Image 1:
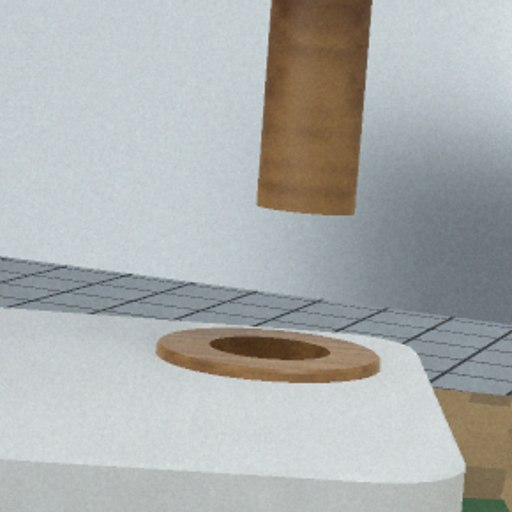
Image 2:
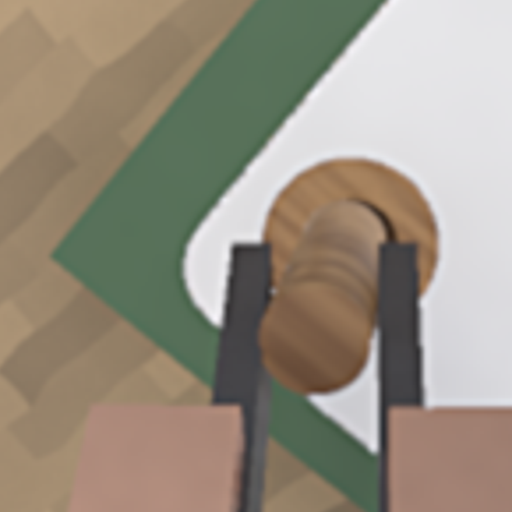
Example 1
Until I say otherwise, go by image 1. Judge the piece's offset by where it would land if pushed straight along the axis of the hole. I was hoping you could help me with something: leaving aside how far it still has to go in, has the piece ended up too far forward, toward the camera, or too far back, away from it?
forward

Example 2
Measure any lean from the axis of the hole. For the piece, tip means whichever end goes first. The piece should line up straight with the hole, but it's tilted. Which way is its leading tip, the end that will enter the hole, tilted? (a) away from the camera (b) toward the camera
b

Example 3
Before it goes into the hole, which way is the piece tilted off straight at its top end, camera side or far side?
Far side

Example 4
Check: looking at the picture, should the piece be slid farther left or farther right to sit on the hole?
Farther left

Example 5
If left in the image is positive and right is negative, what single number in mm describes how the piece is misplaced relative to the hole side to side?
-3.3 mm
